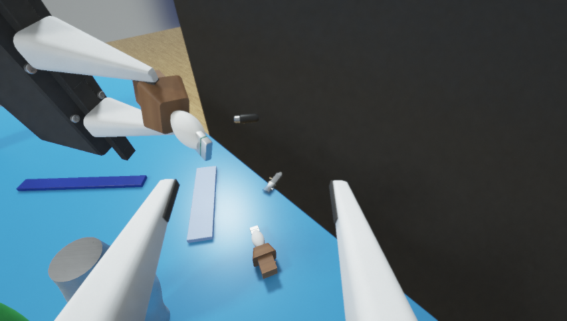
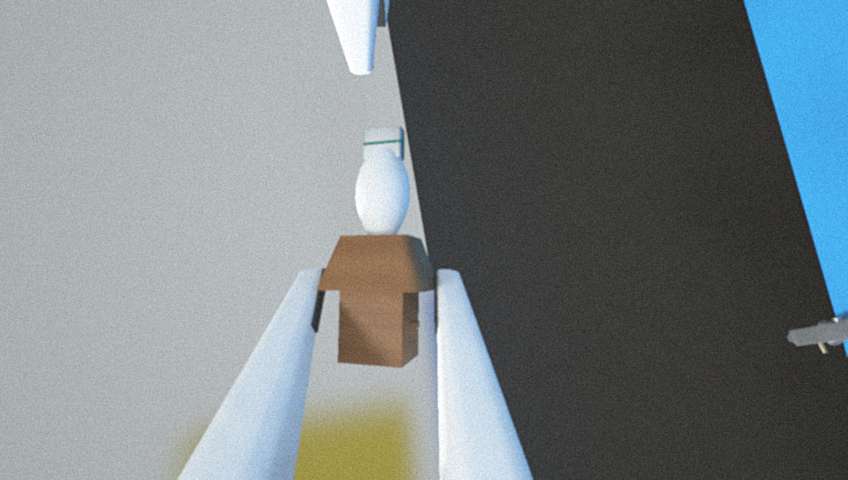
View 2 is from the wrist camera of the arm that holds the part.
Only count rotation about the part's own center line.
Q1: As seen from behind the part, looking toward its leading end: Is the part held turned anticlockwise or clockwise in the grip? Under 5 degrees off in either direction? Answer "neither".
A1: Anticlockwise
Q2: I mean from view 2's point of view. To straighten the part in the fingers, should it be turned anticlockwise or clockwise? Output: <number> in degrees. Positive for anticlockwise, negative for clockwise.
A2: -16
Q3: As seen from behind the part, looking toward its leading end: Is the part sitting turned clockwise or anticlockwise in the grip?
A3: Anticlockwise
